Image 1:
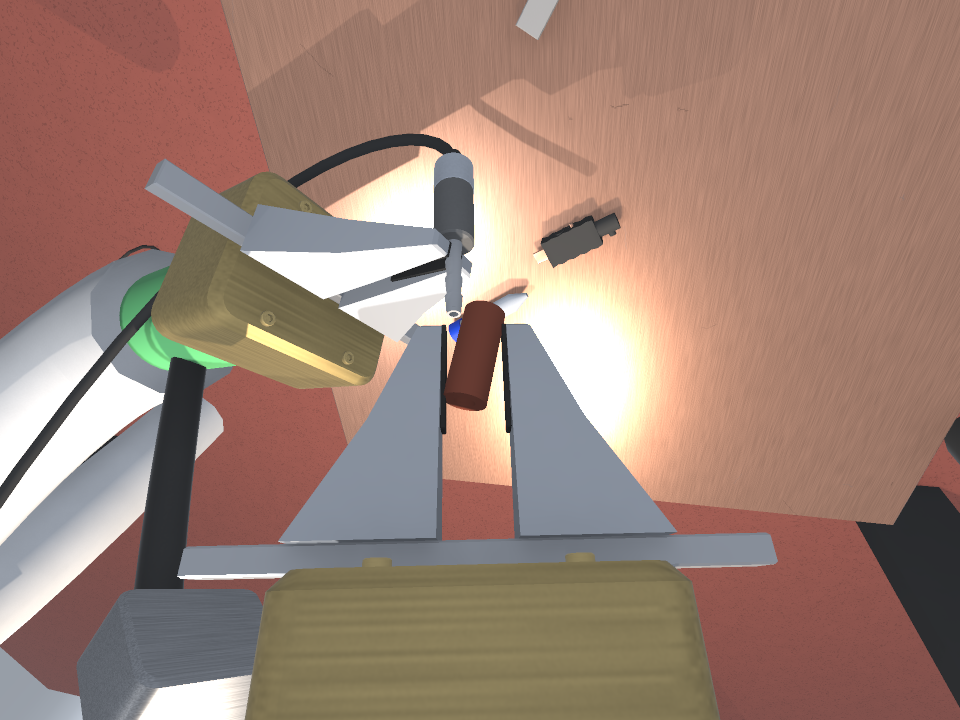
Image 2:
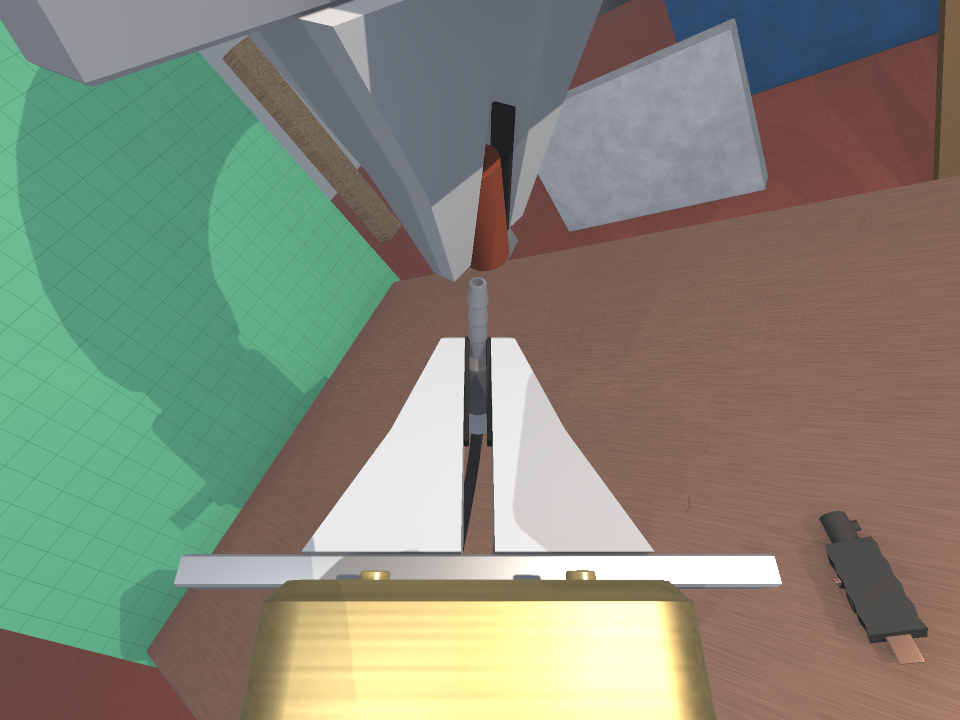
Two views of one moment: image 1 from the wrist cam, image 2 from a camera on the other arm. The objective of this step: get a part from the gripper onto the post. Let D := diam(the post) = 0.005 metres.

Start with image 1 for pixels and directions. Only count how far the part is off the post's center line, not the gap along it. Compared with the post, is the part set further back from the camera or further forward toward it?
Further forward
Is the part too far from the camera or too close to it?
Too close to the camera, by 3.1 mm.
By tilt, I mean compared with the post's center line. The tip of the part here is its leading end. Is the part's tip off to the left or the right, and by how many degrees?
The right, 12.6°
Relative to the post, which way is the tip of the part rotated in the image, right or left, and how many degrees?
Right, 12.6 degrees
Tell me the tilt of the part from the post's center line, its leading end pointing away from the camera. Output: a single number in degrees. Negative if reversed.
0.2
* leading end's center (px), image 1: [485, 311]
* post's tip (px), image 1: [453, 314]
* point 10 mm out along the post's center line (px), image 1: [453, 346]
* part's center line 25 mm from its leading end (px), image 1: [465, 397]
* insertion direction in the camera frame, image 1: [-0.02, -0.89, 0.46]
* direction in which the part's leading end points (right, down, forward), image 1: [0.20, -0.87, 0.45]
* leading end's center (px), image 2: [486, 254]
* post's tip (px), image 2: [477, 282]
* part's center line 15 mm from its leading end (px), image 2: [478, 206]
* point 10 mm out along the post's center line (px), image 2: [477, 246]
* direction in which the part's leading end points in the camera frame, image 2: [0.12, 0.50, 0.86]
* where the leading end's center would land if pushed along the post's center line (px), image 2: [486, 258]
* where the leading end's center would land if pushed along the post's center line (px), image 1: [484, 307]
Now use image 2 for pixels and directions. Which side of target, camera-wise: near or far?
Far.
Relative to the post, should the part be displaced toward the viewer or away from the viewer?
Toward the viewer
